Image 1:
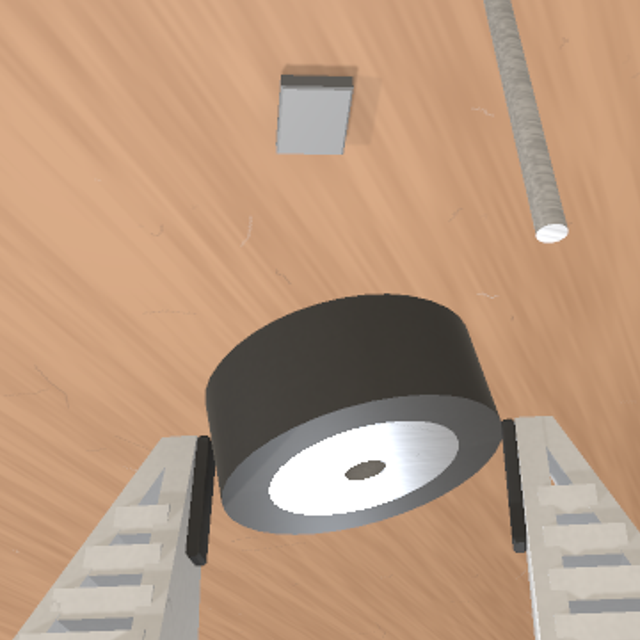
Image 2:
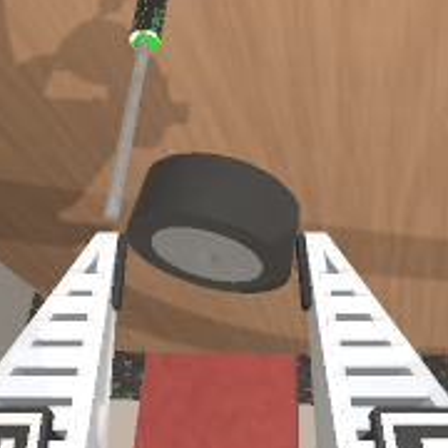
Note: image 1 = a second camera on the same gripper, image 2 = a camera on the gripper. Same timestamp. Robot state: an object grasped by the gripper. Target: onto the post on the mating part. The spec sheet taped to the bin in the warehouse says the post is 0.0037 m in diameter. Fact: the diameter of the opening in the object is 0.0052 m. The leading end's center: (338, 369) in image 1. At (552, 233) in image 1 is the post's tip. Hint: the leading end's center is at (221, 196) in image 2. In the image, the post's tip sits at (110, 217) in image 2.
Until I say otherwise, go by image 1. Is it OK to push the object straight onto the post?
Not yet. Swing the object's tail end 10° left, pivoting on its leading end. Shift the object 28.3 mm right and 20.0 mm toward the camera. Then slide it straight on.
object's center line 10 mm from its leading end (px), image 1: (357, 439)
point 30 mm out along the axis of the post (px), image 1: (612, 486)
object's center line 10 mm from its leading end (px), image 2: (211, 237)
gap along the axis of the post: 3.1 mm
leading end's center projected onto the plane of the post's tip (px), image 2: (222, 184)
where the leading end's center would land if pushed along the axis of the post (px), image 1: (337, 348)

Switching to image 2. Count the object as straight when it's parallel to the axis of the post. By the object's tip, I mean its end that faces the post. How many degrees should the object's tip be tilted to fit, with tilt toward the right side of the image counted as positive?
-10°
